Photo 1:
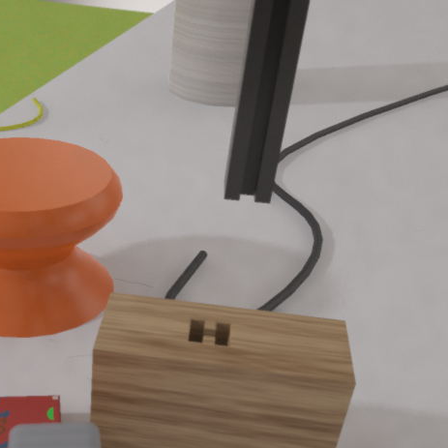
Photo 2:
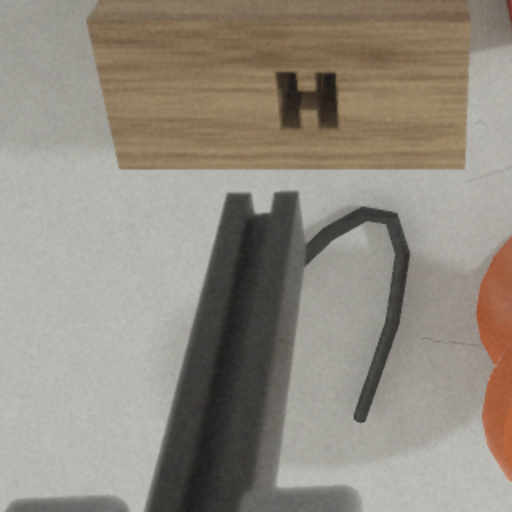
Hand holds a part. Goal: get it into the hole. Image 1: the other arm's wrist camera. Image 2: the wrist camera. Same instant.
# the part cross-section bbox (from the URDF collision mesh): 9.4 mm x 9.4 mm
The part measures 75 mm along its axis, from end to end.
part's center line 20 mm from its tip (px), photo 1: x=263, y=95
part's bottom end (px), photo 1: x=246, y=192
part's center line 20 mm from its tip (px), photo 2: x=250, y=313
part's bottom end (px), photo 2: x=267, y=222
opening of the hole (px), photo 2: x=307, y=102
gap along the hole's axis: 35.7 mm
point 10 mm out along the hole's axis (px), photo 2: x=303, y=130
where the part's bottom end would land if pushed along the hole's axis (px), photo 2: x=288, y=105
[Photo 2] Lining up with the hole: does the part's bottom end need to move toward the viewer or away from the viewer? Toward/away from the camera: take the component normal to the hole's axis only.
toward
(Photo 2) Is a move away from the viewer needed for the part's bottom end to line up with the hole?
no
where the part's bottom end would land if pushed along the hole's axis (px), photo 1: x=223, y=331
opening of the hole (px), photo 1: x=209, y=331
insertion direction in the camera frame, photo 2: [-0.05, -0.66, 0.75]
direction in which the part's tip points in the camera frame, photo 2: [-0.04, -0.66, 0.75]
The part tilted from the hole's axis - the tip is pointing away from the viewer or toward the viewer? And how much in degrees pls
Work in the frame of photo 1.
0 degrees
